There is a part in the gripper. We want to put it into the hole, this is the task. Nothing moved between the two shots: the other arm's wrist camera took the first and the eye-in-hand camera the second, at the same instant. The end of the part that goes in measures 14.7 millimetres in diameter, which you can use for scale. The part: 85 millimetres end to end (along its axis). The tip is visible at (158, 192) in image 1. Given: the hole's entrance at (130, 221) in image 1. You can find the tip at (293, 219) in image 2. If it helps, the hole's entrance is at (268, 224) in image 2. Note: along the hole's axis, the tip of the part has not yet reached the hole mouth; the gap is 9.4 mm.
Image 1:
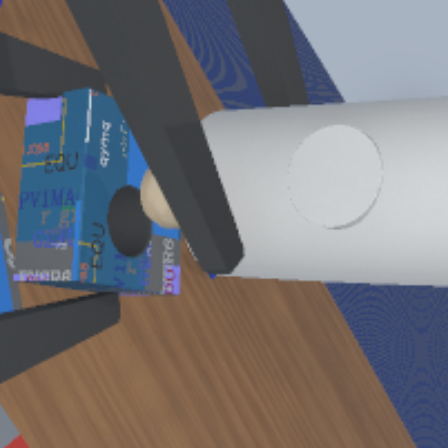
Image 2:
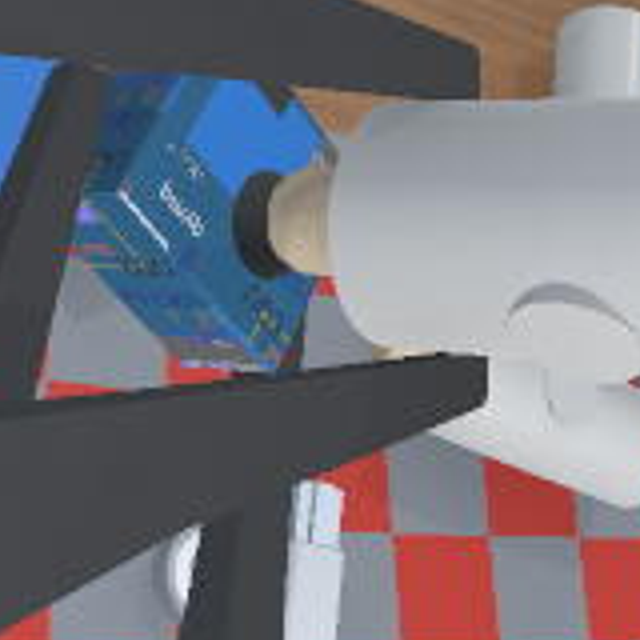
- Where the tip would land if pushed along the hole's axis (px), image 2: (241, 219)
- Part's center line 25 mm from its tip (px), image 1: (263, 193)
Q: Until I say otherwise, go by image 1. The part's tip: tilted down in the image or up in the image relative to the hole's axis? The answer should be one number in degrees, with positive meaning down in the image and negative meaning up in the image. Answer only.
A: -5
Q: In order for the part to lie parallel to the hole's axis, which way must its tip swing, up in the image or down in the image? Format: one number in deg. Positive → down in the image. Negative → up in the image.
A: 5
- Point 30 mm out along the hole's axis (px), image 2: (442, 222)
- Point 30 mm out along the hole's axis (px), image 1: (251, 212)
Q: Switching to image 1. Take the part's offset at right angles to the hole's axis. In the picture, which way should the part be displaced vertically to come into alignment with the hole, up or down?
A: Down
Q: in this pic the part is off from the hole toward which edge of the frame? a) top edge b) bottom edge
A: a
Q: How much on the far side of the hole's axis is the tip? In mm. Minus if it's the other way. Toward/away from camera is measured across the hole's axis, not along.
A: -2
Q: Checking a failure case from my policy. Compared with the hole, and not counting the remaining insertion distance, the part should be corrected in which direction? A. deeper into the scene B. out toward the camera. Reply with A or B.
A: A
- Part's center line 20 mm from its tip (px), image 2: (419, 224)
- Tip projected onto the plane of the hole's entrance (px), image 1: (122, 196)
